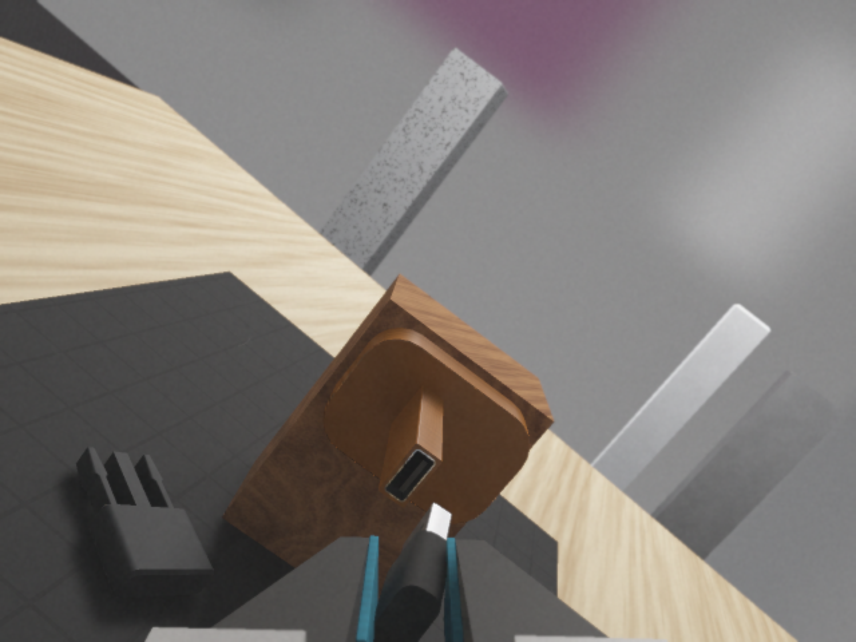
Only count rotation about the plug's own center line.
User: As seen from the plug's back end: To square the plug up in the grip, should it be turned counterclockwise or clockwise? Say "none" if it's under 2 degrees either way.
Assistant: counterclockwise
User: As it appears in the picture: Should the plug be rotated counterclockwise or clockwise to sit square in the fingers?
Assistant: counterclockwise
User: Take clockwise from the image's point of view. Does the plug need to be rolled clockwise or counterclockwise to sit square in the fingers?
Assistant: counterclockwise
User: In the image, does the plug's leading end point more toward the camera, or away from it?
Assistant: away
